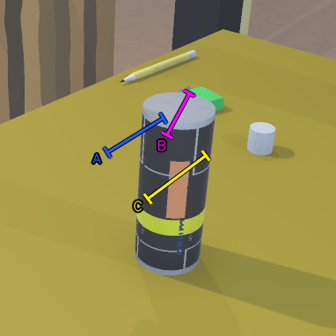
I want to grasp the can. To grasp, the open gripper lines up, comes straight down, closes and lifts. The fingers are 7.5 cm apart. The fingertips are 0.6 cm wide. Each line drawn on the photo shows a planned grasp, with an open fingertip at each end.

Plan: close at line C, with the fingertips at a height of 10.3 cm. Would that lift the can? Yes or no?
No
